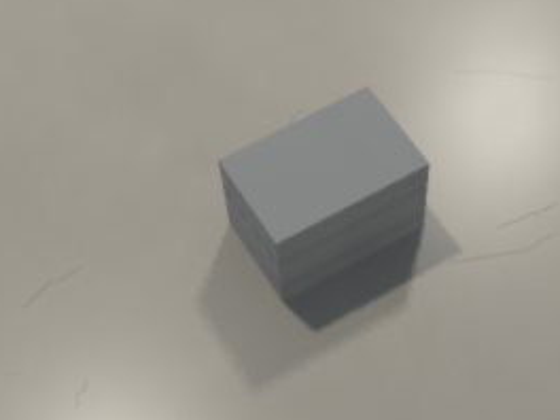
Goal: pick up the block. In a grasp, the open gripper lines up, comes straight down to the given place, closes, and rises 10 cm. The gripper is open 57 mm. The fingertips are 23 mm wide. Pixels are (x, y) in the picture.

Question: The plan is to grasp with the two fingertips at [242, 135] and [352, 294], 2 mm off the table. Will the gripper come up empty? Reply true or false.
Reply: false
